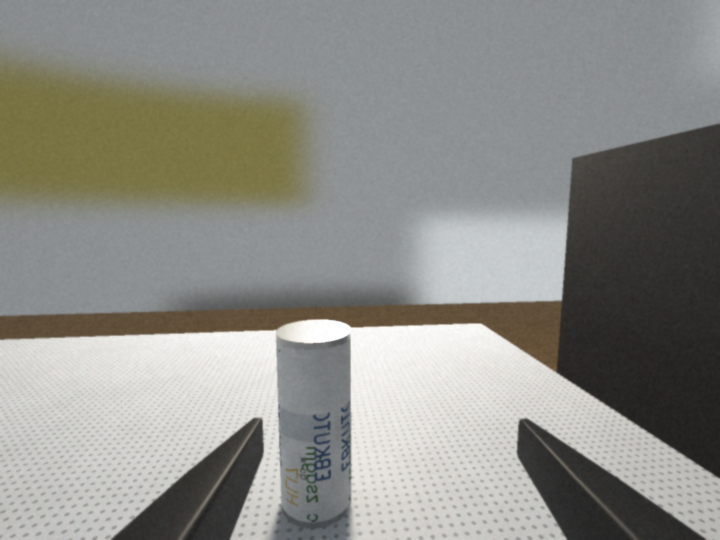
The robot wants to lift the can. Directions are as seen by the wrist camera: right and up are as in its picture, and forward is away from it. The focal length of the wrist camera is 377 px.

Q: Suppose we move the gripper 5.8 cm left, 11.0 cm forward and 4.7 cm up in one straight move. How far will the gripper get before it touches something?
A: All the way
